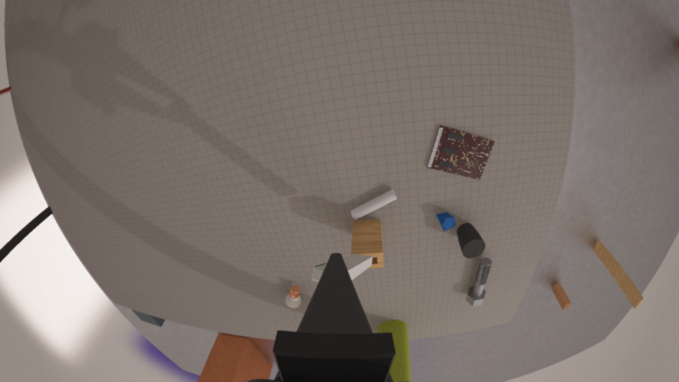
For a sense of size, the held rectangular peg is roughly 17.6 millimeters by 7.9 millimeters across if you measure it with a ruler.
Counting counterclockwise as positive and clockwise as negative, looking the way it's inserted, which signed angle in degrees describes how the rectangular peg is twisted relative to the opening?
-8°
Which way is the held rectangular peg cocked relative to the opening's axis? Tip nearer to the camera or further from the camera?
further
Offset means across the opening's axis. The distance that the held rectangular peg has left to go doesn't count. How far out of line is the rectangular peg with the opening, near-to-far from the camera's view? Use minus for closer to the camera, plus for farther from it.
-8 mm
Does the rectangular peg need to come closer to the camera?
No.
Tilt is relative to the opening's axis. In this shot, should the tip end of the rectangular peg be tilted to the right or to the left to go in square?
It should be tilted to the left.
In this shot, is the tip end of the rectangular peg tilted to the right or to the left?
It's tilted to the right.
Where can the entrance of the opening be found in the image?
(367, 261)
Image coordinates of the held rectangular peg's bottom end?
(362, 259)
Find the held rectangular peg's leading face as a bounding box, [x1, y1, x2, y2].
[353, 255, 371, 263]
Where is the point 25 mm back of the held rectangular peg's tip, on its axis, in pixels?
(356, 262)
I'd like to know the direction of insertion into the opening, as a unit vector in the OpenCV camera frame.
[0.09, -0.48, 0.87]
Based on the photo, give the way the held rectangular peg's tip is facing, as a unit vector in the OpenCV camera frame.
[0.28, 0.16, 0.95]
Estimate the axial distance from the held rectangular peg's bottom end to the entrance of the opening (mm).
6
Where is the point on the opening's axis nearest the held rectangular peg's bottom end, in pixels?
(367, 266)
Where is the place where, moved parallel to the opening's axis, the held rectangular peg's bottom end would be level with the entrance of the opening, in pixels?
(362, 254)
